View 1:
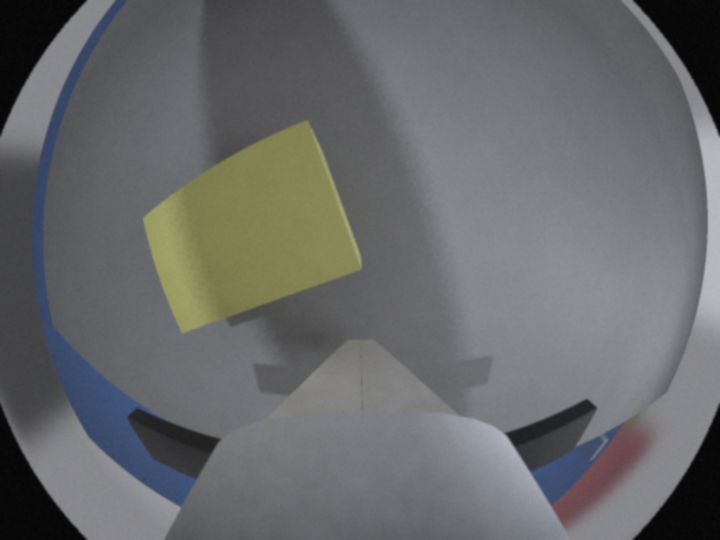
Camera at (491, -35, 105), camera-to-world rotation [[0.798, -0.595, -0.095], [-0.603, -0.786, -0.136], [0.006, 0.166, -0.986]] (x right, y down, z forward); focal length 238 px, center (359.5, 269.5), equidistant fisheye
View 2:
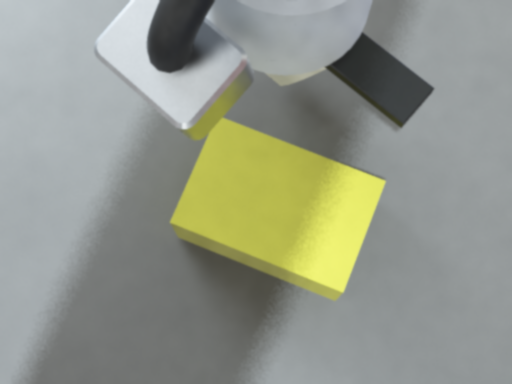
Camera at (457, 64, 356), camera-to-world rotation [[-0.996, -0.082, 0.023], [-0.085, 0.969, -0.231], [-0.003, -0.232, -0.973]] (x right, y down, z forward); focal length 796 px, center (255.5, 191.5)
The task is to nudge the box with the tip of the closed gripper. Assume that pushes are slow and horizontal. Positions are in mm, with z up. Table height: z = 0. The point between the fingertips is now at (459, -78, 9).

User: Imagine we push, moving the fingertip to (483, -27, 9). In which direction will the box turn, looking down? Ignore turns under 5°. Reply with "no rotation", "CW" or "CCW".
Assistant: CCW
